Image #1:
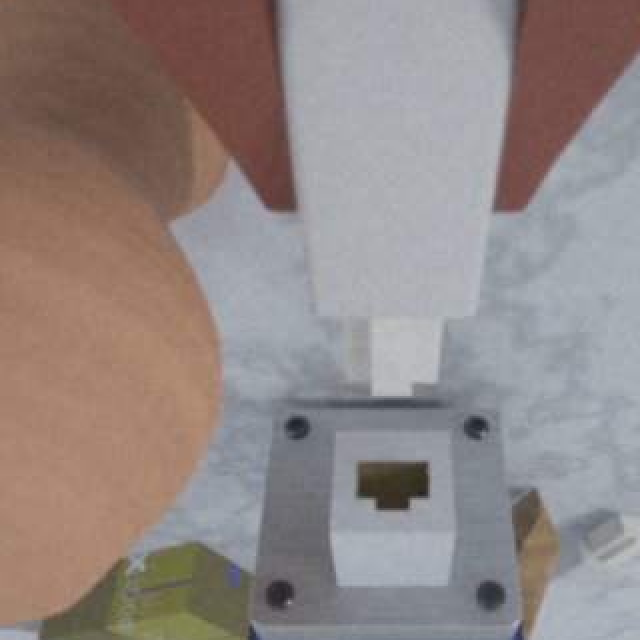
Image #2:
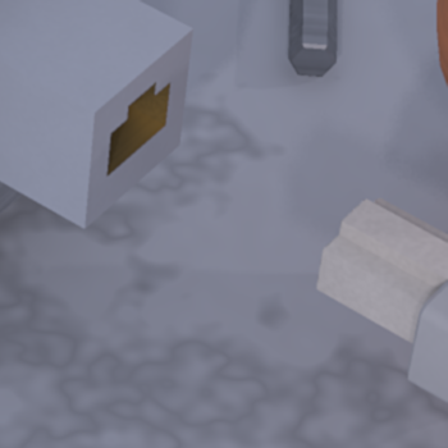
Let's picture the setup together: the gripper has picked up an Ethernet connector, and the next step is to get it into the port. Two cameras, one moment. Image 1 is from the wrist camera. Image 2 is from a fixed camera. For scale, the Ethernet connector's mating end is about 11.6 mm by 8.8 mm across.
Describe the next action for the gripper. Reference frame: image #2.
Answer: It's lined up and straight, so slide it straight in.
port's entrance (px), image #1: (392, 479)
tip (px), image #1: (392, 363)
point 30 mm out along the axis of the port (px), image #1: (392, 366)
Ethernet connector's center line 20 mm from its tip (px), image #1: (393, 248)
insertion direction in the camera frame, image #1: [0.00, 0.61, 0.79]
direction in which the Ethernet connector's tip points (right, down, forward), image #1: [-0.01, 0.62, 0.79]
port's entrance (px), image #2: (138, 129)
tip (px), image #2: (346, 242)
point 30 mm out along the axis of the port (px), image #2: (343, 240)
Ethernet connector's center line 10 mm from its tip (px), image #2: (417, 281)
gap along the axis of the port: 30.5 mm
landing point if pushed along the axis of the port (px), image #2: (138, 129)
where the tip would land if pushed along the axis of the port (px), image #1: (392, 479)
